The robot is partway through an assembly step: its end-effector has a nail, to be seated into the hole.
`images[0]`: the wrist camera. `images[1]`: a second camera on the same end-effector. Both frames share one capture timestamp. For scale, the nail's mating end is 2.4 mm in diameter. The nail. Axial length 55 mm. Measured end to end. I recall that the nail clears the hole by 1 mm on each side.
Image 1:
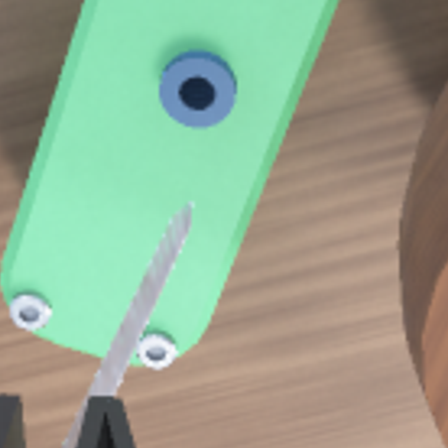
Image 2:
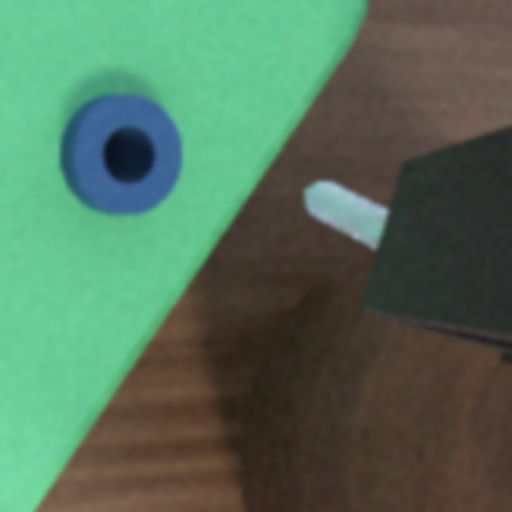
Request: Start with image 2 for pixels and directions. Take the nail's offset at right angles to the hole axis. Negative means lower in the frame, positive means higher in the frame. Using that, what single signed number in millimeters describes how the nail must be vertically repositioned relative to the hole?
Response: +2.0 mm
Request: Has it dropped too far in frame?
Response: Yes
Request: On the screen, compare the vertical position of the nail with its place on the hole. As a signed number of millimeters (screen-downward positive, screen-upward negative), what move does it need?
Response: -2.0 mm
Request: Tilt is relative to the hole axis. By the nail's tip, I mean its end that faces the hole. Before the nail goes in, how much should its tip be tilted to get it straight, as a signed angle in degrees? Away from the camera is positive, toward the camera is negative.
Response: -16°
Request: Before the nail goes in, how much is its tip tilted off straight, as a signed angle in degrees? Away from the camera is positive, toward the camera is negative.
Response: +16°
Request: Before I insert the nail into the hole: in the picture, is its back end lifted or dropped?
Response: Dropped
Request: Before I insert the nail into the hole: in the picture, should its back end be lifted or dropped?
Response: Lifted
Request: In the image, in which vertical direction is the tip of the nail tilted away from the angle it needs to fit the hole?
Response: Up
